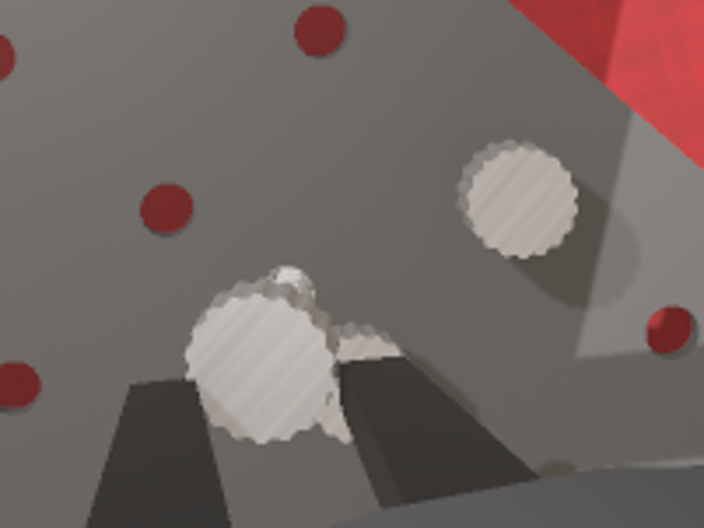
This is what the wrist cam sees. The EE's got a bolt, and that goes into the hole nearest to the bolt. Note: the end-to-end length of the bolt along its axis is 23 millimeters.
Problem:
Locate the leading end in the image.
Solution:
(288, 292)

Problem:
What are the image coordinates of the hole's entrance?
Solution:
(167, 210)

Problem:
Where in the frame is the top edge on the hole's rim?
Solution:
(167, 183)

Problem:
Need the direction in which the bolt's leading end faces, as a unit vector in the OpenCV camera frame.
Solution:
[0.20, -0.04, 0.98]

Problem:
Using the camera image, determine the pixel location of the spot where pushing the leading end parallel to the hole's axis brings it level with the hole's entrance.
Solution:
(242, 204)

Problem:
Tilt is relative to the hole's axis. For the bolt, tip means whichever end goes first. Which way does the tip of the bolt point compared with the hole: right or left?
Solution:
Right

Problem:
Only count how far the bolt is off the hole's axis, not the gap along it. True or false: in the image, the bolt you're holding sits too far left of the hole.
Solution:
False

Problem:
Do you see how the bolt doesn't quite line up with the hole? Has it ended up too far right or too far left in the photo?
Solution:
It's ended up too far right.

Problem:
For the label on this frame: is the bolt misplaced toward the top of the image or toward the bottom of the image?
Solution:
Top
